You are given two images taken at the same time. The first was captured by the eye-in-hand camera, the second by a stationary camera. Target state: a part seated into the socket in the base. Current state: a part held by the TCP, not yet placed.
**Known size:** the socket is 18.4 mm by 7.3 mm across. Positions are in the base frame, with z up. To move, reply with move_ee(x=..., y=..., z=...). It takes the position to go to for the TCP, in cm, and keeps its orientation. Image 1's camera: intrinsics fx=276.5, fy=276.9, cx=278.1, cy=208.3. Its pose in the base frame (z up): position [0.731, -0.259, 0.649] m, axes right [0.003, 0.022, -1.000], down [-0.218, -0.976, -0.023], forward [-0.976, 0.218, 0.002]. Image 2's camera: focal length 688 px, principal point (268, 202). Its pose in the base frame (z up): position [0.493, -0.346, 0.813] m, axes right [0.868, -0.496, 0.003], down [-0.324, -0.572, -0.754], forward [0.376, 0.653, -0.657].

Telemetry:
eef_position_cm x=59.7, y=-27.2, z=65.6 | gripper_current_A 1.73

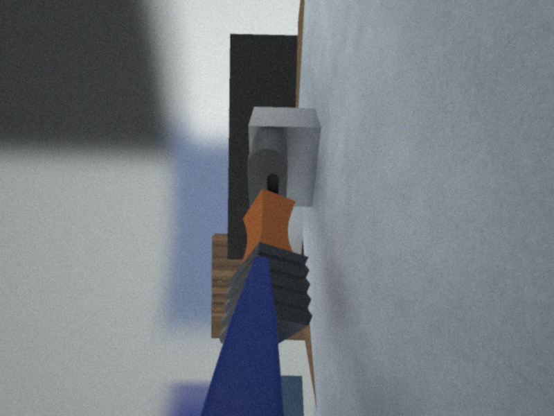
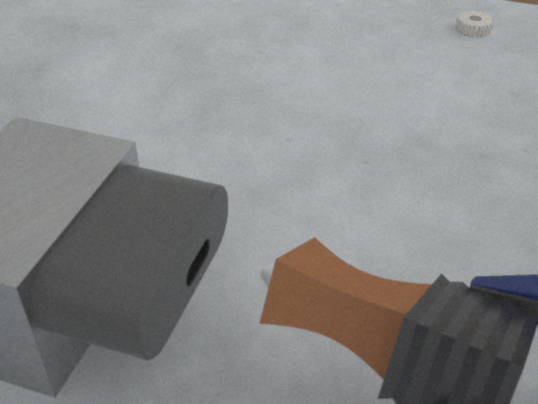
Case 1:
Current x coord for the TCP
59.7 cm
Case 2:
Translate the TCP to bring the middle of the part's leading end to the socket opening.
move_ee(x=58.0, y=-25.7, z=65.4)
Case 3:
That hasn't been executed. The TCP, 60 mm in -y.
move_ee(x=59.7, y=-33.2, z=65.6)
